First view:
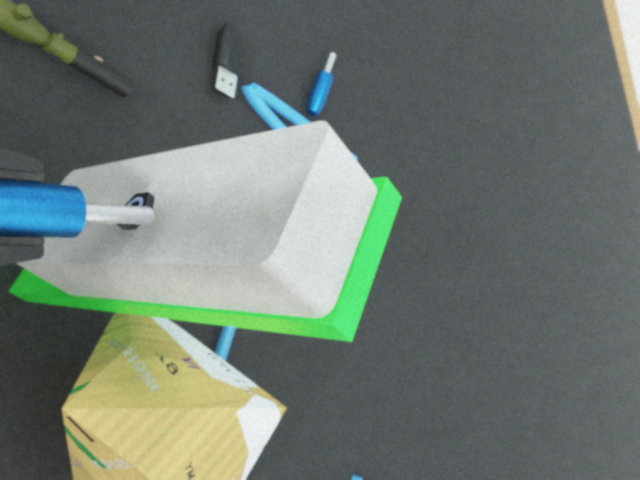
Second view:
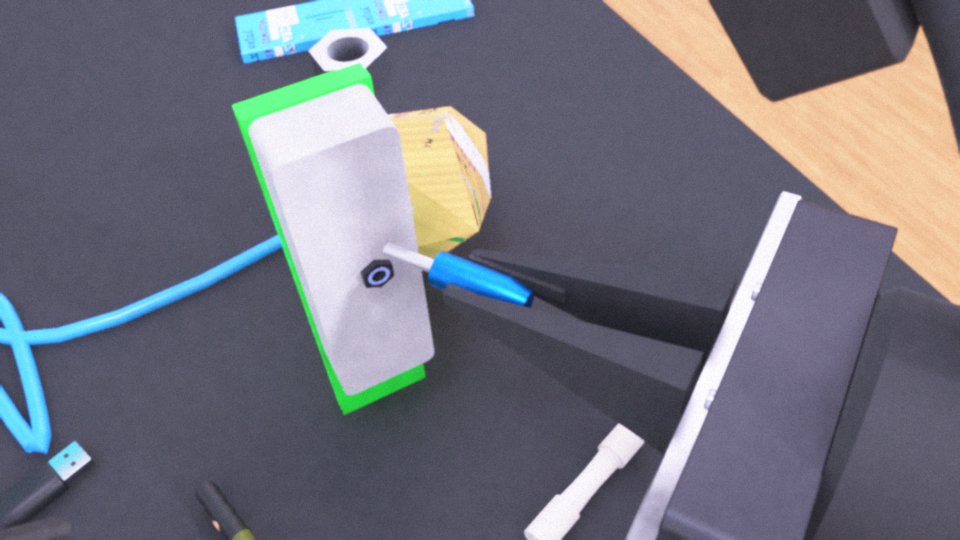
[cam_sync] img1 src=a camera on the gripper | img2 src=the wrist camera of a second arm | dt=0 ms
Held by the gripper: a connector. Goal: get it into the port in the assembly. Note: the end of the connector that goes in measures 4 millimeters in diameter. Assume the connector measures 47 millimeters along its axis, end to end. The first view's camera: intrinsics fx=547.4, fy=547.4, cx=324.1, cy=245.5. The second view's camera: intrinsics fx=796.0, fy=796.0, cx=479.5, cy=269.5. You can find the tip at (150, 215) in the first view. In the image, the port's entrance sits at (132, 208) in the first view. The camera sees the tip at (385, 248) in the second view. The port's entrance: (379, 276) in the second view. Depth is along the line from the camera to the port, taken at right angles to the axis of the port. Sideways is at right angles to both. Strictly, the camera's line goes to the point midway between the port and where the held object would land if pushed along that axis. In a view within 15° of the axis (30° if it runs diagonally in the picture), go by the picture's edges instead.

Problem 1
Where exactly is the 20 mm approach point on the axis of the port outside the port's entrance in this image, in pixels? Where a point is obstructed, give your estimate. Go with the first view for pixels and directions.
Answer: (62, 154)

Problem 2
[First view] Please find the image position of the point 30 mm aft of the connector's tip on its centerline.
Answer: (8, 208)

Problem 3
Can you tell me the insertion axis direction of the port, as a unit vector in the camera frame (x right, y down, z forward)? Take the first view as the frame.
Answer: [0.53, 0.55, 0.65]

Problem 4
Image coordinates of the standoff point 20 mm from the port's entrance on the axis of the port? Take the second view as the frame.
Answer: (406, 322)

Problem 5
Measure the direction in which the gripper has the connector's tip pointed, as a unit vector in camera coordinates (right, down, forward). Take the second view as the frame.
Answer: [-0.87, -0.33, 0.37]

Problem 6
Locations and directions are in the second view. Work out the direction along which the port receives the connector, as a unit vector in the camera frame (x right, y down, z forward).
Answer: [-0.46, -0.67, 0.58]

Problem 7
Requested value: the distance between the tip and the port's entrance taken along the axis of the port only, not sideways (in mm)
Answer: 1 mm

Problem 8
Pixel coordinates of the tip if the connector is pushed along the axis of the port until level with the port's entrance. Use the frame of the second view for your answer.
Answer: (384, 246)

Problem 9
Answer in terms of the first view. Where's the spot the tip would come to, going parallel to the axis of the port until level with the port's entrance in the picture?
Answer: (153, 218)

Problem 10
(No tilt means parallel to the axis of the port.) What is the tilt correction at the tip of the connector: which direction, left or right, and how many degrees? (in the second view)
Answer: Right, 33°

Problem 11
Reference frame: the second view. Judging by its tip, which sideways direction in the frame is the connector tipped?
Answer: Left

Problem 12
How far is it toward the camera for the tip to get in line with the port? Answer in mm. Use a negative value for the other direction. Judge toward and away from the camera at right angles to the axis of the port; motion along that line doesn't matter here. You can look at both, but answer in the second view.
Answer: -11

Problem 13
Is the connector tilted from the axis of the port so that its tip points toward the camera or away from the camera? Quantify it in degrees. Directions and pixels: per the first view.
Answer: away, 16 degrees

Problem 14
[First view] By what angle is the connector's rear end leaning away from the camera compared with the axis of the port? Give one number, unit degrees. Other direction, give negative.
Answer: -16
